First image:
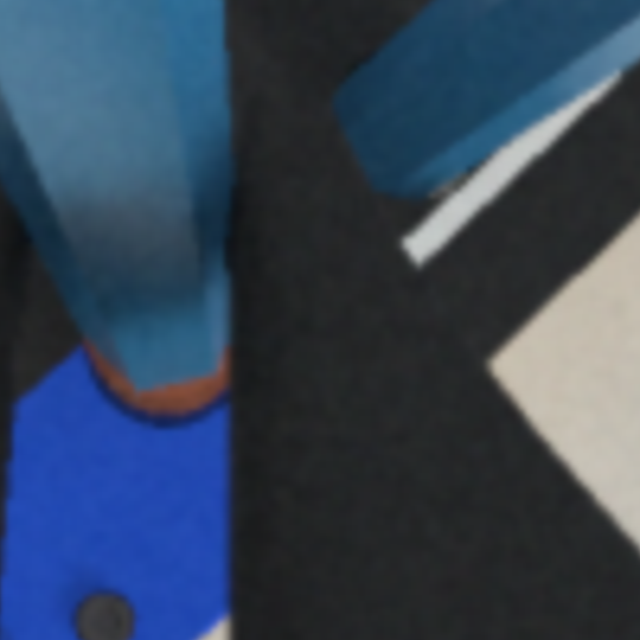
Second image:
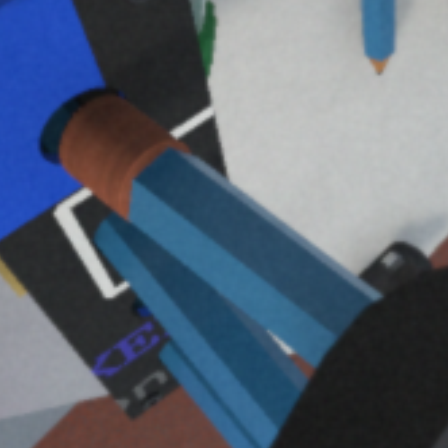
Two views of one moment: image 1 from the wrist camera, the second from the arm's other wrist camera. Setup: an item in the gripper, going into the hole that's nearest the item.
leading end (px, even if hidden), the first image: [167, 340]
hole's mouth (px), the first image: [165, 345]
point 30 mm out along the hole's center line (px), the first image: [261, 279]
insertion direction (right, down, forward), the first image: [-0.13, 0.21, 0.97]
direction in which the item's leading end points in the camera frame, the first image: [0.09, 0.23, 0.97]
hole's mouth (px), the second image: [85, 127]
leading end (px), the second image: [92, 133]
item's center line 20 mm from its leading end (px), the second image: [217, 229]
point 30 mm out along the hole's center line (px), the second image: [247, 322]
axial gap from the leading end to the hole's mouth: 1.1 mm
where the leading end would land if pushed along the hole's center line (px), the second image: [86, 126]
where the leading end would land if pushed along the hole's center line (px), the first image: [165, 342]
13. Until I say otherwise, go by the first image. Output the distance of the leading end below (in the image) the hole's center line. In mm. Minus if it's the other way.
-0.2
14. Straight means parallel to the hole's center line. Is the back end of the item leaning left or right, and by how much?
Left, 13°
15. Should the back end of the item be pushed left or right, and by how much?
Right, 13°
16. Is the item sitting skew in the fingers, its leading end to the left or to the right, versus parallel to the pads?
right
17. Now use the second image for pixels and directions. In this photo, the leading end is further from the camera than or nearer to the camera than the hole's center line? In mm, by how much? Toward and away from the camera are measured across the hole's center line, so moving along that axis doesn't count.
0.1 mm further
